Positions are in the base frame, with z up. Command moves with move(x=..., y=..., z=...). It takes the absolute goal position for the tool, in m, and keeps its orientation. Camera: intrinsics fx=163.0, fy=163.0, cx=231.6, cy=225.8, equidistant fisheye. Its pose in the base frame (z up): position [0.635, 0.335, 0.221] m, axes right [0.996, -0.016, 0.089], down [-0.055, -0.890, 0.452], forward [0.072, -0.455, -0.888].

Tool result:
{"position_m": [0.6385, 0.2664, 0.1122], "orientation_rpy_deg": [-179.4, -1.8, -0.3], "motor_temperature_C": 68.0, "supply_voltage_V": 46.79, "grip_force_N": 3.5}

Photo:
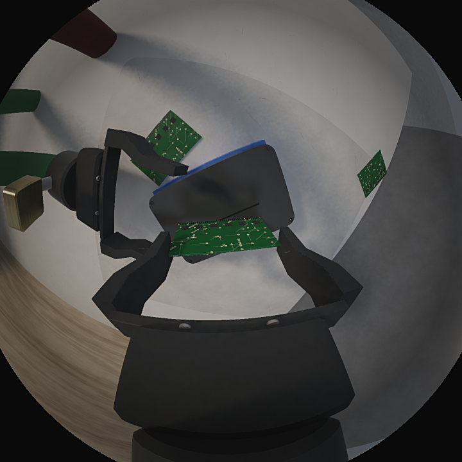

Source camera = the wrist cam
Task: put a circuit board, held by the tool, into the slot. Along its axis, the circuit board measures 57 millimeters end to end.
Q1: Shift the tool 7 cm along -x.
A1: move(x=0.5685, y=0.2664, z=0.1122)
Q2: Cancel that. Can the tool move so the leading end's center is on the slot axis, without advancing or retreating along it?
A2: move(x=0.6403, y=0.2661, z=0.1122)
